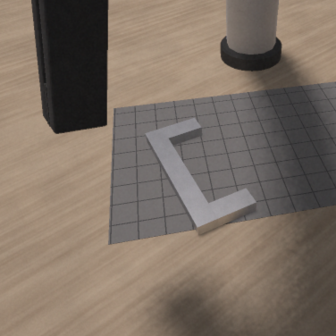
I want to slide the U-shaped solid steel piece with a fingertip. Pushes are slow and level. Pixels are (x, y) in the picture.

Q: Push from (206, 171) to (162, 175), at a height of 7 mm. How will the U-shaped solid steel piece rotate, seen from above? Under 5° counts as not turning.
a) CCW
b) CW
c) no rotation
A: b
